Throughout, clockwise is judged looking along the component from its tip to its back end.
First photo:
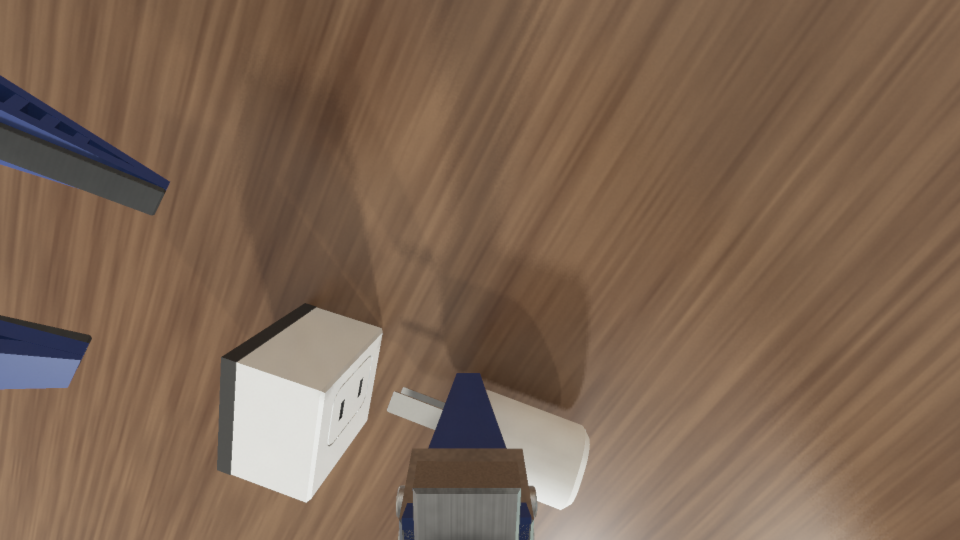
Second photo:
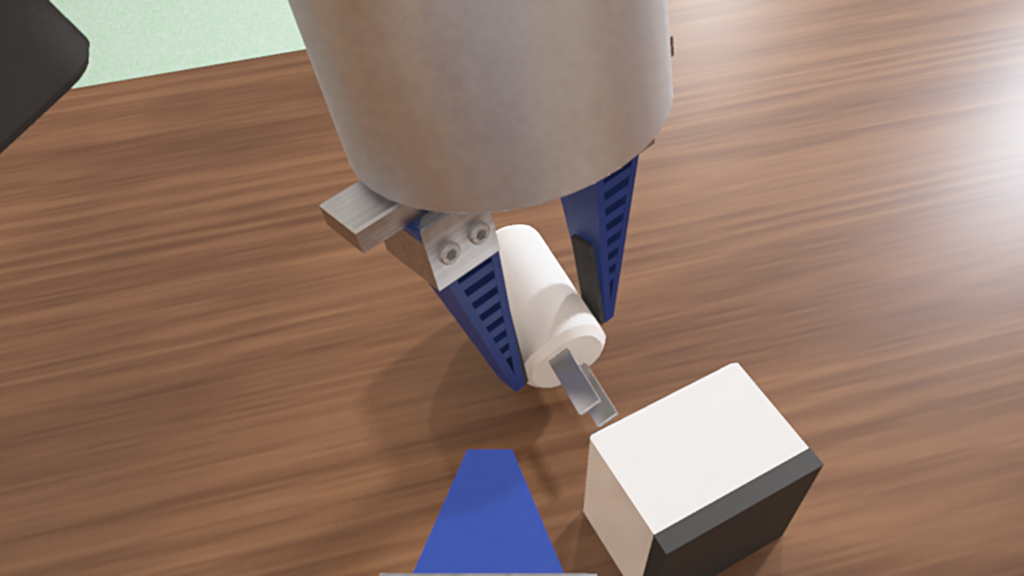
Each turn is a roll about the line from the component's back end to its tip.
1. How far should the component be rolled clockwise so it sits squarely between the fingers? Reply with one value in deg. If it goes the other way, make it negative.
27
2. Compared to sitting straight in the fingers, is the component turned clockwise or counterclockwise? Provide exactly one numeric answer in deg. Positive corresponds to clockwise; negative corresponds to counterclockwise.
-27
